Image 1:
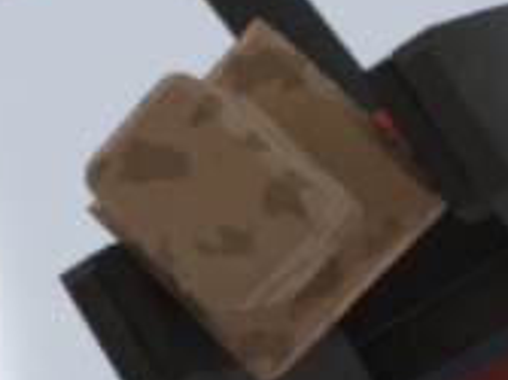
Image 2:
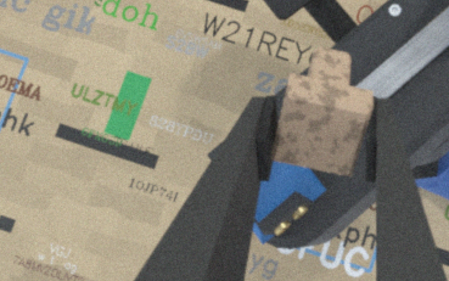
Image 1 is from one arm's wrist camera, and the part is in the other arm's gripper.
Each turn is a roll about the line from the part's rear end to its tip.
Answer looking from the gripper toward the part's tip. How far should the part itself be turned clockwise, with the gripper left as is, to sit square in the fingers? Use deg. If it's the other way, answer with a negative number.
-14
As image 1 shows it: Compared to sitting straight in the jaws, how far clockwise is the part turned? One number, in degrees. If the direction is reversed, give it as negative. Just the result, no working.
-14
